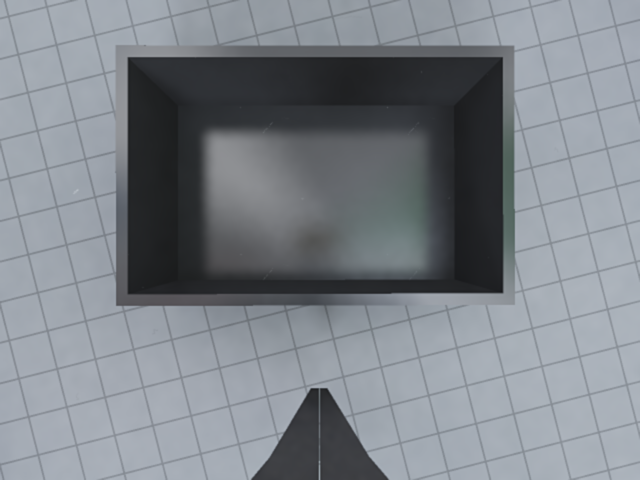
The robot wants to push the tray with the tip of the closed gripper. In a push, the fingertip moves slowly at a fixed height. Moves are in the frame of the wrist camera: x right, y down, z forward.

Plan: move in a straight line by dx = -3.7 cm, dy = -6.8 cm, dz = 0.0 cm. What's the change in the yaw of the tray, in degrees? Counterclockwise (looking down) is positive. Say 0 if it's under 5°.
-20
